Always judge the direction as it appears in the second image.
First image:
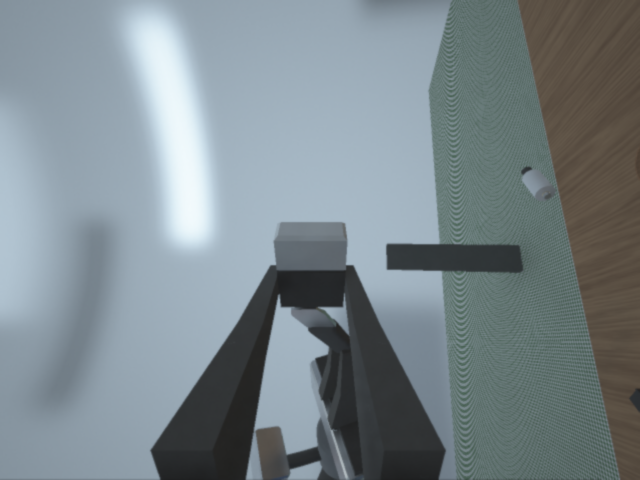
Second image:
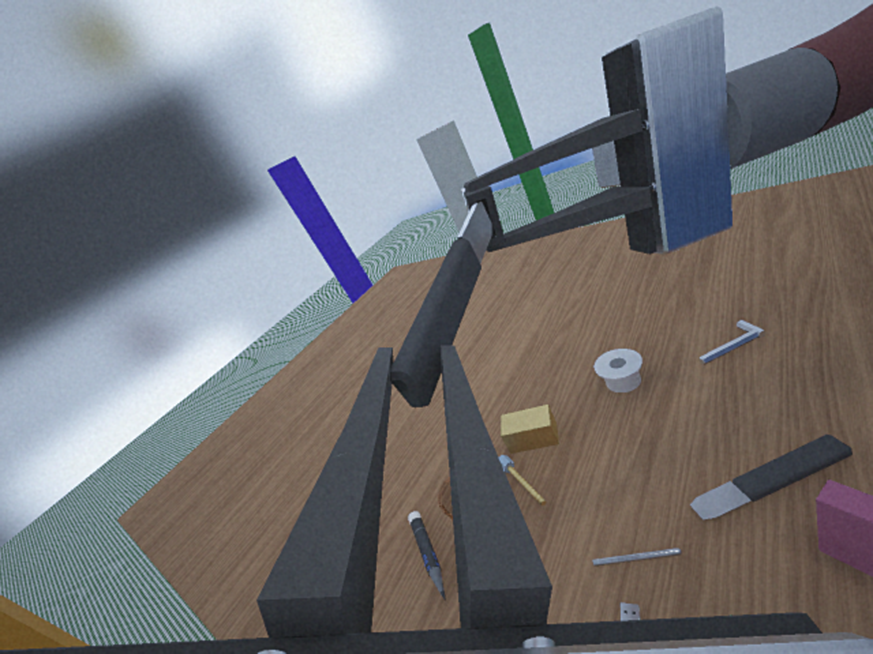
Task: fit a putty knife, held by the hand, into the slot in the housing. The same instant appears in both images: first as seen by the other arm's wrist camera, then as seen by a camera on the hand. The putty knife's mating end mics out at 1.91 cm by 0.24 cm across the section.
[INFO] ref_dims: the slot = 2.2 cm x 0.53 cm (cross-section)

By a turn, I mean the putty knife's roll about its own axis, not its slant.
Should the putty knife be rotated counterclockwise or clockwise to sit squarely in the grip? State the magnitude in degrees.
Clockwise, 28°
